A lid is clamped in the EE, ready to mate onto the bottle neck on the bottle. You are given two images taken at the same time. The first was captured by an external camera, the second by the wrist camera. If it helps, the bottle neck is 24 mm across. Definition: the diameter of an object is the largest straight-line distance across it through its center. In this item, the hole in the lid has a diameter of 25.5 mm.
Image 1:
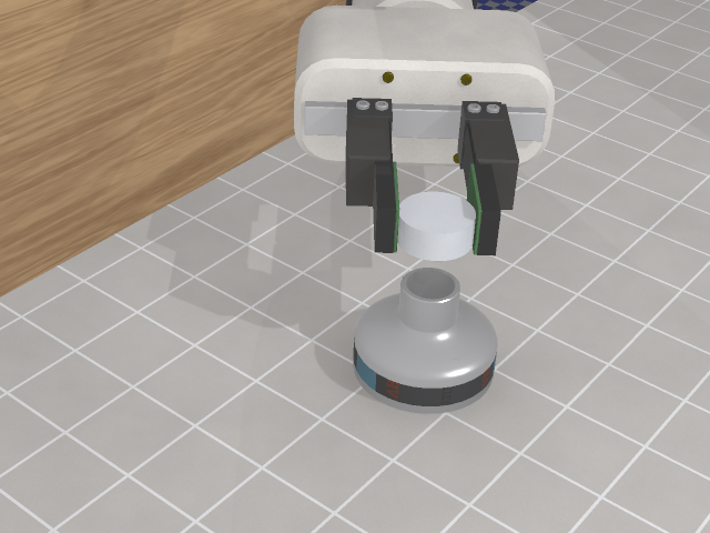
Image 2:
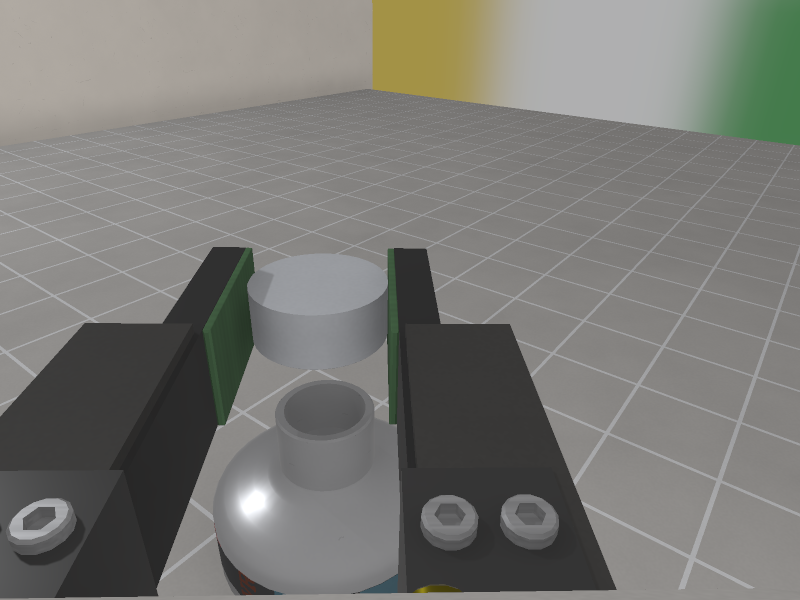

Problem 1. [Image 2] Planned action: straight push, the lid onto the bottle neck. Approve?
Yes. It's lined up and straight, so guide it straight on.
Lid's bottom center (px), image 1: (434, 239)
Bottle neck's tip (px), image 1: (430, 284)
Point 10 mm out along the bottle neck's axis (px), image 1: (432, 263)
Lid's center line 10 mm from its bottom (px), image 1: (436, 218)
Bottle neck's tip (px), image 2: (325, 407)
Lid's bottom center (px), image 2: (321, 332)
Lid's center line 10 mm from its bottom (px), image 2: (319, 292)
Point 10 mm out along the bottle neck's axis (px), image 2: (323, 374)
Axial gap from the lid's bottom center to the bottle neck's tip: 21.4 mm
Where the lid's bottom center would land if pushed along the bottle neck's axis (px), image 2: (325, 407)
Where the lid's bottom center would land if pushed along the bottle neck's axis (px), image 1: (430, 284)
